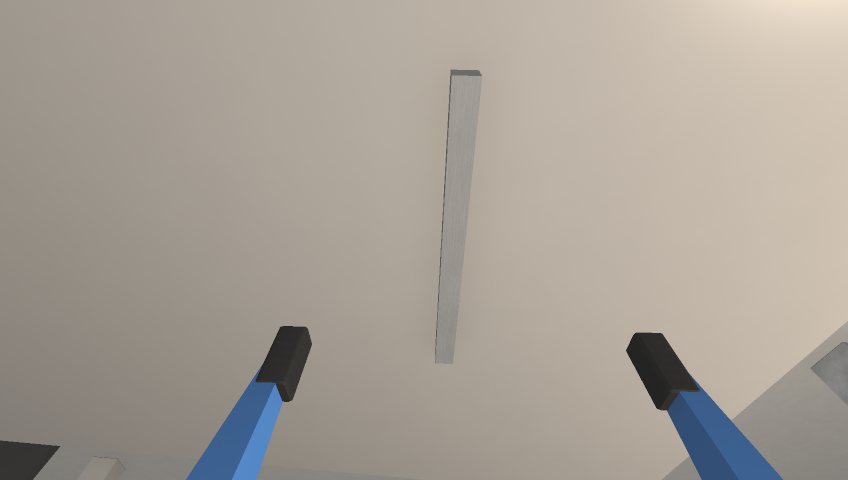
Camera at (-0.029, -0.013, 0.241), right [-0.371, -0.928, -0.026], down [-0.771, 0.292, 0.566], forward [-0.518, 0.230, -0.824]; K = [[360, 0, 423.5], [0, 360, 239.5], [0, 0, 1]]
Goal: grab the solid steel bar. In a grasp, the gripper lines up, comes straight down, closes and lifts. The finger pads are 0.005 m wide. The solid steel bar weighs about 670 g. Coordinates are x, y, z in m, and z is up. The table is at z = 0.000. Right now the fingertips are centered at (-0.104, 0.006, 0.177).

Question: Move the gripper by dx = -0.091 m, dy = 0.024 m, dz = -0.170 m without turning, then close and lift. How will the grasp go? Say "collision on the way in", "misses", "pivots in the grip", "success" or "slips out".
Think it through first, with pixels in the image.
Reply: Open fingertips: (405, 248) and (511, 249)
Their height above the table: 0.007 m
Way in: clear.
The fingers overlap it by 0.012 m from their tips.
Width at the pads: 0.017 m
Once gripped, the pads press on it head-on.
Weight: about 670 g
Center of mass: (452, 250), 0.000 m horizontally from the middle of where it's gripped
The pads can hold that.
Answer: success

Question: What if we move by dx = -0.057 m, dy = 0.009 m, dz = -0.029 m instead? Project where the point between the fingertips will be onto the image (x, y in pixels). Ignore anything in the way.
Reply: (482, 373)

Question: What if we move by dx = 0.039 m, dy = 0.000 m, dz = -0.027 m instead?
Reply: (416, 170)

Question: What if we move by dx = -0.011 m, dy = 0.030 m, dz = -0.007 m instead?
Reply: (388, 364)
